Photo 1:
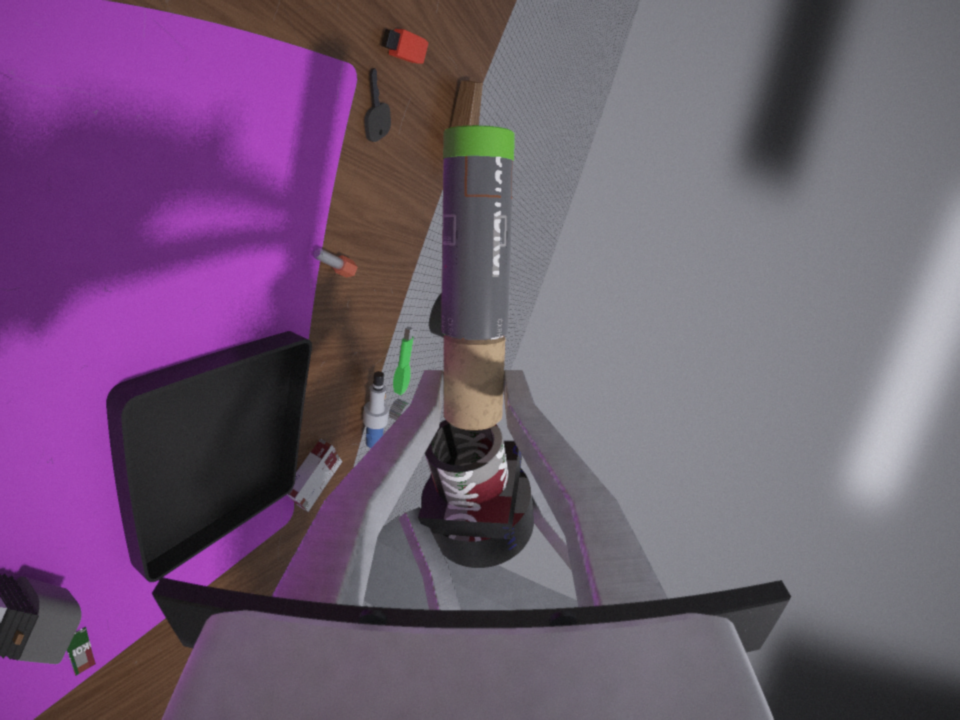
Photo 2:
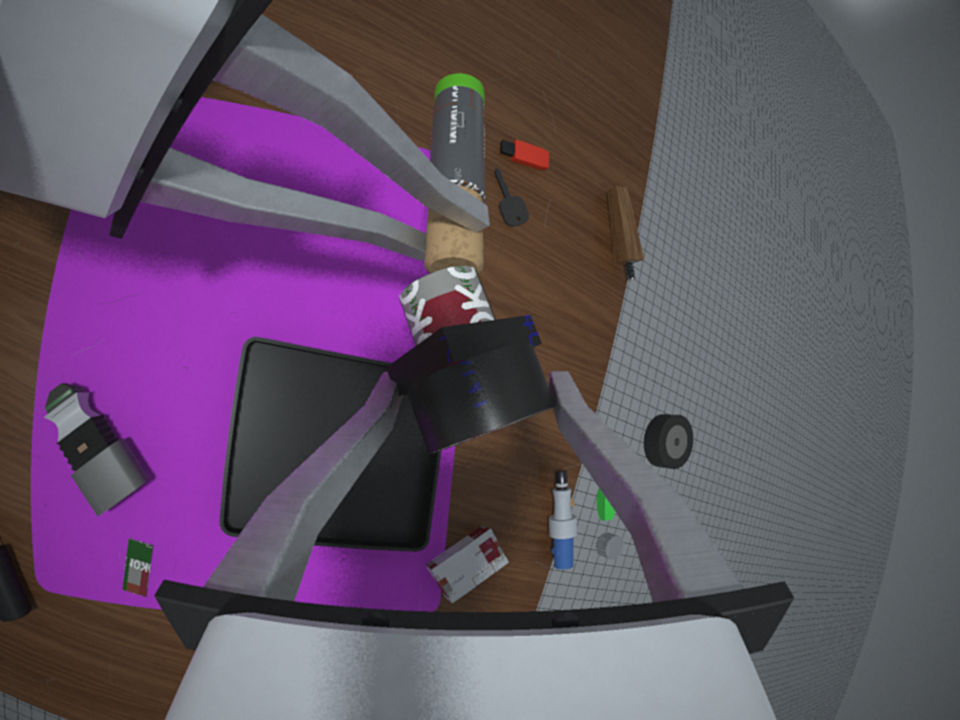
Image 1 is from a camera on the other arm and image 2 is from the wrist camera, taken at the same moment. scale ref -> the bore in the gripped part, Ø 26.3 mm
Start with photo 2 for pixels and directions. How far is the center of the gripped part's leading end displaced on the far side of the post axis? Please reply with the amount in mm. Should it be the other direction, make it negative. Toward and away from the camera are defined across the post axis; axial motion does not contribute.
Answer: -0.7
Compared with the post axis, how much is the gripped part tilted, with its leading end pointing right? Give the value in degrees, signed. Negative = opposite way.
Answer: -21
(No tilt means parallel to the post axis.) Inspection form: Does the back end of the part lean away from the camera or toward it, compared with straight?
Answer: The back end leans 9° away from the camera.
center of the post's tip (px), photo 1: (472, 419)
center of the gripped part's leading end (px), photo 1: (462, 441)
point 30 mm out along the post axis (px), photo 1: (471, 482)
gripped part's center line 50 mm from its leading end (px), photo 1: (479, 510)
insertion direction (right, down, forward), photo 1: [0.02, -0.96, -0.28]
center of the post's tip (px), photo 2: (453, 270)
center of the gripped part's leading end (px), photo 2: (438, 285)
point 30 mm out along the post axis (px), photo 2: (452, 337)
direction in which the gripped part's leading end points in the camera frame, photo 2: [-0.35, -0.92, 0.16]
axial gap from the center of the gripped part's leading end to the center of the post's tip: 7.7 mm
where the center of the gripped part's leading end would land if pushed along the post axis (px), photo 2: (438, 269)
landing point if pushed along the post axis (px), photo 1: (462, 424)
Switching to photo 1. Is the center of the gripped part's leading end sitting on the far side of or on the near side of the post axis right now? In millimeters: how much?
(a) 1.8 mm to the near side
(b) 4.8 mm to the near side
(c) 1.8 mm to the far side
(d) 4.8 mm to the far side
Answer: b
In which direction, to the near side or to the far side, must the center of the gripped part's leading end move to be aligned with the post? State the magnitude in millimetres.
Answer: far side, 4.8 mm
